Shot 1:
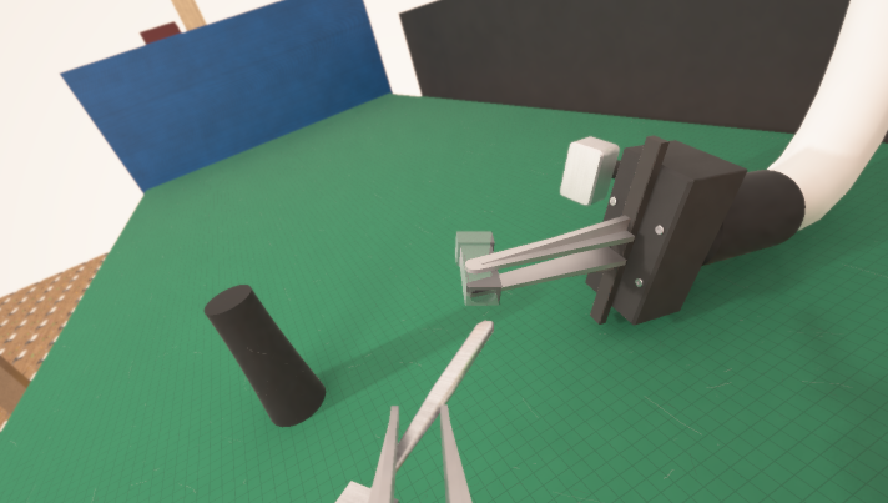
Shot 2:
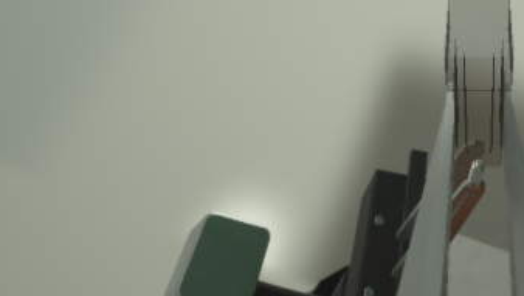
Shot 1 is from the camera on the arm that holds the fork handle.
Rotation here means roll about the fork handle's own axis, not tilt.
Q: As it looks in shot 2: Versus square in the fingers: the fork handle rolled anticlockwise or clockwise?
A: clockwise
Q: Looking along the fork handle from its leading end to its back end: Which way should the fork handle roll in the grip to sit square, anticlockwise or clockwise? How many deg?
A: anticlockwise, 17°
